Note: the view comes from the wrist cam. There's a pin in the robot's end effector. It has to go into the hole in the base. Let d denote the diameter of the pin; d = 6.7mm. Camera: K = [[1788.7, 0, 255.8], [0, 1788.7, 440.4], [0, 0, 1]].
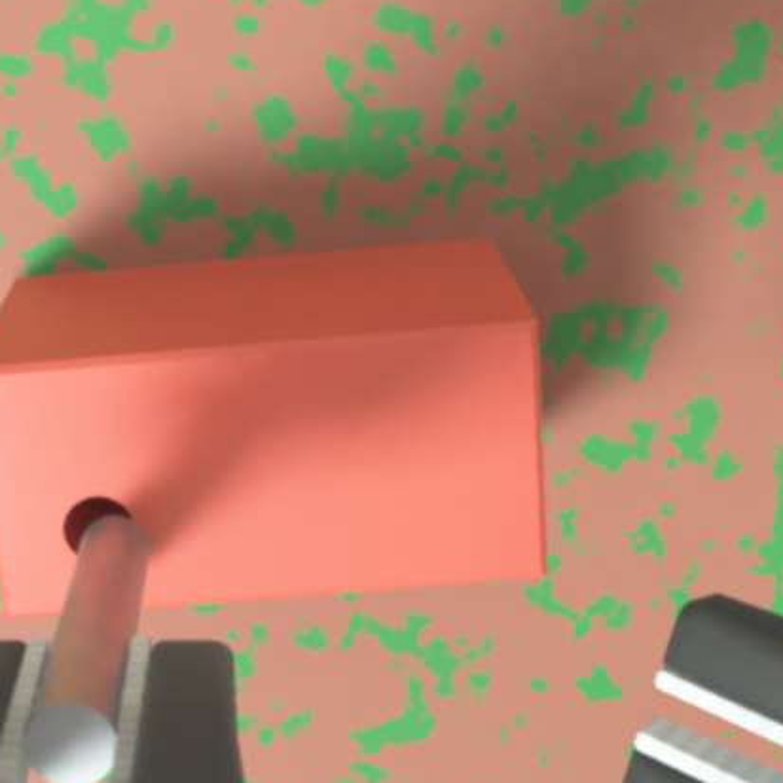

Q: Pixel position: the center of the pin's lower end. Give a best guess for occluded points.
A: [115, 549]

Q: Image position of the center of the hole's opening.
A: [99, 530]

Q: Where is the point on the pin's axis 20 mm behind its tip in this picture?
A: [97, 627]

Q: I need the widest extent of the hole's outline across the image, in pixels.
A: 73

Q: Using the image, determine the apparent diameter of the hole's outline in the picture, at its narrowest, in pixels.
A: 67

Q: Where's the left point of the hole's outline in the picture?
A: [63, 522]

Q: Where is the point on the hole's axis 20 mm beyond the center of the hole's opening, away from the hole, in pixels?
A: [79, 616]

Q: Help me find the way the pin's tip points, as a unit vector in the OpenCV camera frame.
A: [0.00, -0.27, 0.96]

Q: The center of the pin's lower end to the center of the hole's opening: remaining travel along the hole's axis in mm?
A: 0 mm

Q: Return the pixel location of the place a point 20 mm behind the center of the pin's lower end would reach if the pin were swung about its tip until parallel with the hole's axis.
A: [98, 637]

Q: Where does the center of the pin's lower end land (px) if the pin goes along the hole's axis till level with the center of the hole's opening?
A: [115, 548]

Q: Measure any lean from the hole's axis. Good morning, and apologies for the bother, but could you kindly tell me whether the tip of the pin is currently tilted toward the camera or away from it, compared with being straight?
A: Away

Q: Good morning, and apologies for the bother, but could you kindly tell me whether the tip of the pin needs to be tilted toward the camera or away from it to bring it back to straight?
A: Toward

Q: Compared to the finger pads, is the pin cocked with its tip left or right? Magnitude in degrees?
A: 0 deg

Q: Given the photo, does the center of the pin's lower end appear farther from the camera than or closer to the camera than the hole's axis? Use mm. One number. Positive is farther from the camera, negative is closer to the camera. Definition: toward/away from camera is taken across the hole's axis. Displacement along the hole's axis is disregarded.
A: 1

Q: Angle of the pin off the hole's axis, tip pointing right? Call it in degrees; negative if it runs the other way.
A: 1
